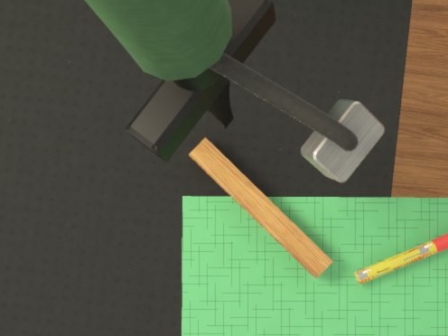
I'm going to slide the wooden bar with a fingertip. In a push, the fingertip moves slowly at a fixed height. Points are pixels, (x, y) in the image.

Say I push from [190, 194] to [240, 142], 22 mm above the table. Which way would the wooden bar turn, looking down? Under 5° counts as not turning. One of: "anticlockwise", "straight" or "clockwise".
clockwise
